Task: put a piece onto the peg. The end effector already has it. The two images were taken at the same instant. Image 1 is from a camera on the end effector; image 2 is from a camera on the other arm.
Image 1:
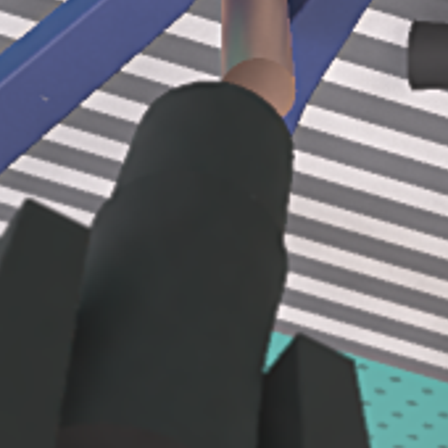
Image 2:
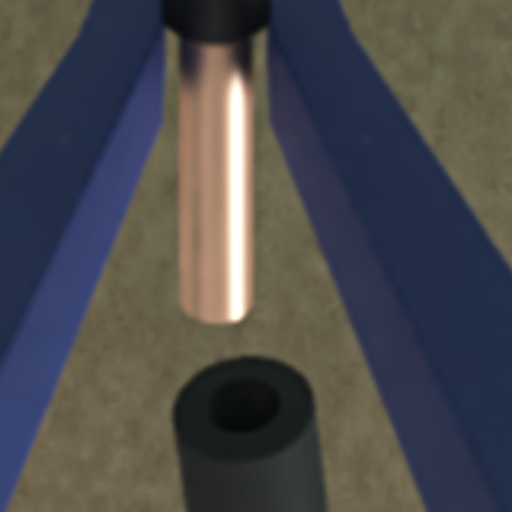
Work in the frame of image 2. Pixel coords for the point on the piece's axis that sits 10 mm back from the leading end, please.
(253, 479)

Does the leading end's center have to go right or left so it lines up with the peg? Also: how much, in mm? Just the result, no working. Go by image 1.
4.5 mm right

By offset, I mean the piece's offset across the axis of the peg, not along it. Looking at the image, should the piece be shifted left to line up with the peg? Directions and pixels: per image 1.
No

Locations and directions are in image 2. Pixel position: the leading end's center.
(242, 405)

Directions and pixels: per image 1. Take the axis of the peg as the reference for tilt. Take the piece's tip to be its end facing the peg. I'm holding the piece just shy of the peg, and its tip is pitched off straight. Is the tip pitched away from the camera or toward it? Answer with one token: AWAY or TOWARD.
AWAY

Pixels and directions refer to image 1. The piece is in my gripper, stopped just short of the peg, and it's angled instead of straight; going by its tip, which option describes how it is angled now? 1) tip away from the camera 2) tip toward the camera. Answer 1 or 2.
1

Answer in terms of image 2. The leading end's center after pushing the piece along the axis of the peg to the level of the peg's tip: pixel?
(243, 321)

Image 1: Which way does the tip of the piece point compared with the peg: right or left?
Right

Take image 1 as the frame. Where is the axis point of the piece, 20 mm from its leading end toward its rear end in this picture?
(187, 254)

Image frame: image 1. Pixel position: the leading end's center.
(213, 154)

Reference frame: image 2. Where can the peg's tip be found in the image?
(216, 298)

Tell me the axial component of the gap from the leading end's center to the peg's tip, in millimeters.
10.9

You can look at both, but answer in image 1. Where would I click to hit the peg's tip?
(257, 92)

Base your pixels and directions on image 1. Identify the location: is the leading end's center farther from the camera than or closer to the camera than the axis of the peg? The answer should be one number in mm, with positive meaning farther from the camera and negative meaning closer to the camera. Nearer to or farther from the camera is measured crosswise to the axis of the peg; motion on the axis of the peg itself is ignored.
1.2

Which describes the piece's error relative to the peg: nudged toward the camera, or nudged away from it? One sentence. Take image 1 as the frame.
It's nudged away from the camera.

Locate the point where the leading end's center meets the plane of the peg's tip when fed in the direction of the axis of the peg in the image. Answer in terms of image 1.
(214, 103)

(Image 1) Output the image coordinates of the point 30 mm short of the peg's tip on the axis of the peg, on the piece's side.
(263, 249)

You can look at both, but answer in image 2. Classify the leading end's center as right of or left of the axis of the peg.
right

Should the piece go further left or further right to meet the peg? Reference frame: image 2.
left

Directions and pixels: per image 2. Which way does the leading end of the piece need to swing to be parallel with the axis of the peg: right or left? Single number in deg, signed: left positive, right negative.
-7

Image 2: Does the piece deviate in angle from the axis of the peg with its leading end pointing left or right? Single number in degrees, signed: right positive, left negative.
-7
